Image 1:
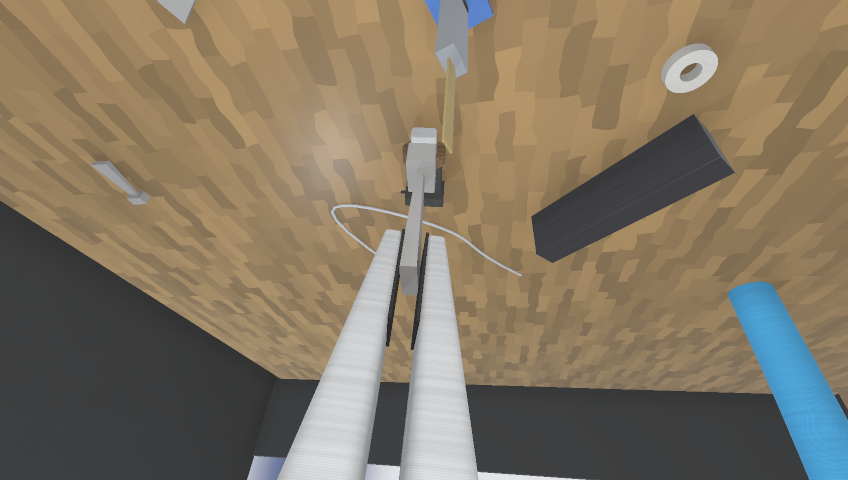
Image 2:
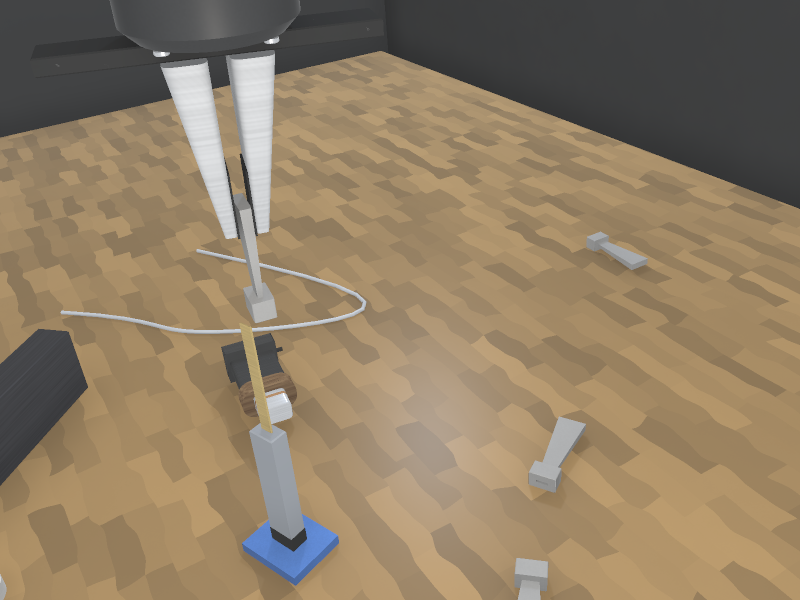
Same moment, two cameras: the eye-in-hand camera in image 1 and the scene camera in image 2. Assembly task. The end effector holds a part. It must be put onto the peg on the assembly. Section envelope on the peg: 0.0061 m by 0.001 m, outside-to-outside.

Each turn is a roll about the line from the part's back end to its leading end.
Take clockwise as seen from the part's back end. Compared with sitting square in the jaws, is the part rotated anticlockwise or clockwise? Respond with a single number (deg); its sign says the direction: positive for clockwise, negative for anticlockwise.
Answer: -7
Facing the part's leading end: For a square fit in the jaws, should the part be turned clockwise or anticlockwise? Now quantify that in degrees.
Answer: 7° anticlockwise
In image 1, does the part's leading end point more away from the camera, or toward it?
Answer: away
